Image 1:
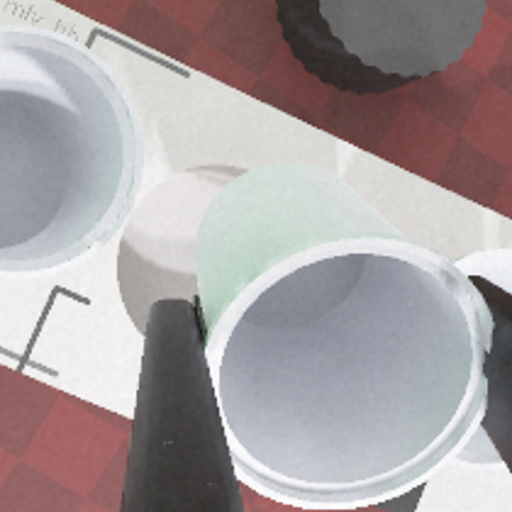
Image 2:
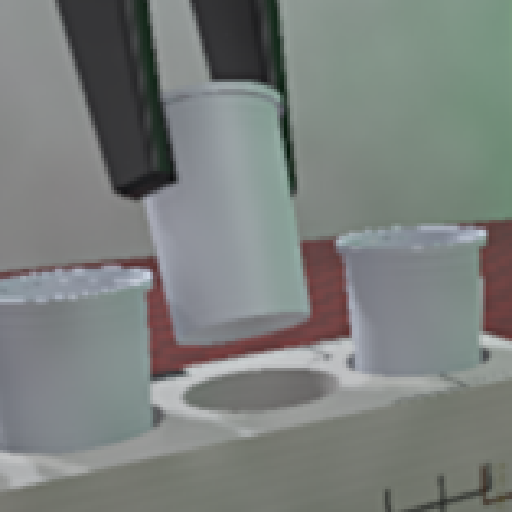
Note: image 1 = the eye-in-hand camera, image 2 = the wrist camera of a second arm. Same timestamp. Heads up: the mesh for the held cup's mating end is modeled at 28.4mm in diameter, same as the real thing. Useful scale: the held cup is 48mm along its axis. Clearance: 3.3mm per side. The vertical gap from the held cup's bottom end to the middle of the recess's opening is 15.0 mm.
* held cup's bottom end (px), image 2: [244, 328]
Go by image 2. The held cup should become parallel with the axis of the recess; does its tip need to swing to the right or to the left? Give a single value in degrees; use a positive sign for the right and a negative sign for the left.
-6
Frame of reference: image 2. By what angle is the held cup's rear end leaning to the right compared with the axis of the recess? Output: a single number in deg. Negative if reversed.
-6
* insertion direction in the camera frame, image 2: [0.06, 0.98, 0.17]
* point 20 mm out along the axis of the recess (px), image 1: [256, 267]
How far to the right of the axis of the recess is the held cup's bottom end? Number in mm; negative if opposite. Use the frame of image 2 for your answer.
-3
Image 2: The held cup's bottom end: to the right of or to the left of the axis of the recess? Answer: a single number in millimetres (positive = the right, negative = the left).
-3
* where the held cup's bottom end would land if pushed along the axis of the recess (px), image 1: [255, 249]
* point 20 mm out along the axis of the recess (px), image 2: [254, 298]
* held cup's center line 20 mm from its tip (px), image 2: [226, 237]
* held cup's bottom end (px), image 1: [284, 248]
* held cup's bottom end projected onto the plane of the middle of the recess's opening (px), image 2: [250, 397]
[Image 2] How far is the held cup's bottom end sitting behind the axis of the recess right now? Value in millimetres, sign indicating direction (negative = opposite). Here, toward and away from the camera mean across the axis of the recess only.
-6
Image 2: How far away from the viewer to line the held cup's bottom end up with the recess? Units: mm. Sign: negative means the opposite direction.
6
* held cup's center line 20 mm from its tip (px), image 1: [308, 294]
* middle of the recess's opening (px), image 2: [261, 388]
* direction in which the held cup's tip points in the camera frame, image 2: [0.22, 0.96, -0.17]
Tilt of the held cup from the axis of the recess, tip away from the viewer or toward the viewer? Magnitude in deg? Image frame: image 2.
21° toward
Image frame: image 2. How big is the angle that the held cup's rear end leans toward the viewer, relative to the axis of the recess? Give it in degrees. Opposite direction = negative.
-21
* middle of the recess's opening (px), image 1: [219, 266]
